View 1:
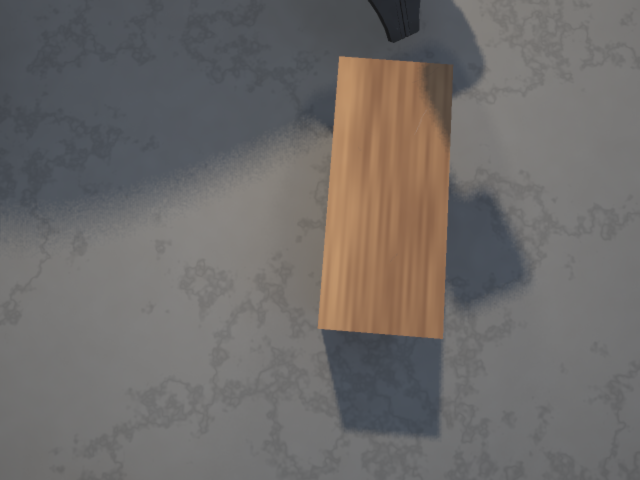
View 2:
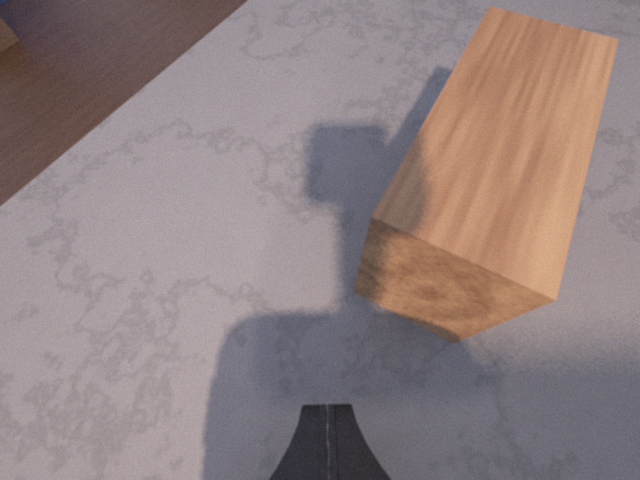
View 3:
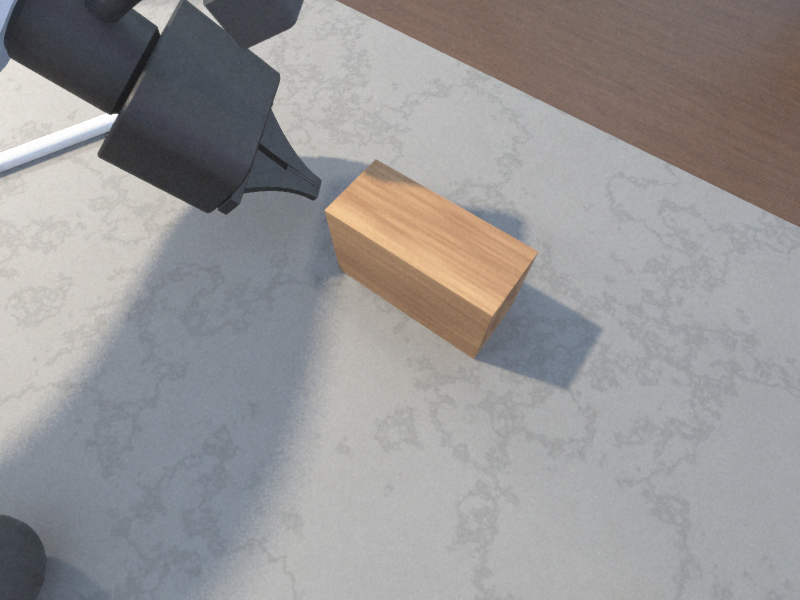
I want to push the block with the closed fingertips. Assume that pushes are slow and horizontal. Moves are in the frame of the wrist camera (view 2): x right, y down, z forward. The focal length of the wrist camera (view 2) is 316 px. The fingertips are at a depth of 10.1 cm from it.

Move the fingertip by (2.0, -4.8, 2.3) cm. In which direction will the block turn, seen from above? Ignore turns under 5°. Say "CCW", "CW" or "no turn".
CW

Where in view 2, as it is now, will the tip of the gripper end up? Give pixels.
(376, 254)

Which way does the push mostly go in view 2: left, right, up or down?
up

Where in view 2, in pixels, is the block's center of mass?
(470, 179)

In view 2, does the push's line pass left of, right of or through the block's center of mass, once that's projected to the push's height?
Left of it
